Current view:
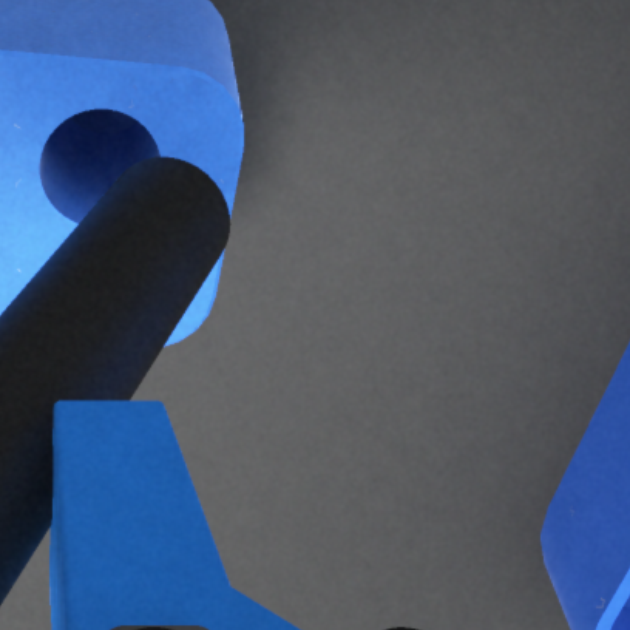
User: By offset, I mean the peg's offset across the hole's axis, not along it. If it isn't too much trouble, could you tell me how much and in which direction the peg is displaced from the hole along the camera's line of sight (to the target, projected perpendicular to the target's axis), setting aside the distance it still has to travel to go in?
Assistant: 1.1 mm away from the camera
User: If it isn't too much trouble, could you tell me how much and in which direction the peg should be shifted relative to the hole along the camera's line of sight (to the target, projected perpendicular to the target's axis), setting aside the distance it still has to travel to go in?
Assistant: 1.1 mm toward the camera
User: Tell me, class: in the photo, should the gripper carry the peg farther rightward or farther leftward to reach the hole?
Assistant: It should carry it farther leftward.
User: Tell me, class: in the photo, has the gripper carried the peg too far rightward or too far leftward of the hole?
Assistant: It has carried it too far rightward.
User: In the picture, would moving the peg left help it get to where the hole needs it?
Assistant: Yes
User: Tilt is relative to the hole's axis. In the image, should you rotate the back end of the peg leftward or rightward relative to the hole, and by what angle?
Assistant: Rightward, 19°
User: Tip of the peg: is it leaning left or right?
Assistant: Right.
